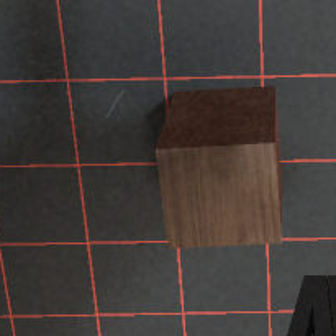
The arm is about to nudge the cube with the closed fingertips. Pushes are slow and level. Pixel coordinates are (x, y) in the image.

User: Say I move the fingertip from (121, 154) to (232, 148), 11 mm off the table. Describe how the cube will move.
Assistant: It slides along with almost no turn.
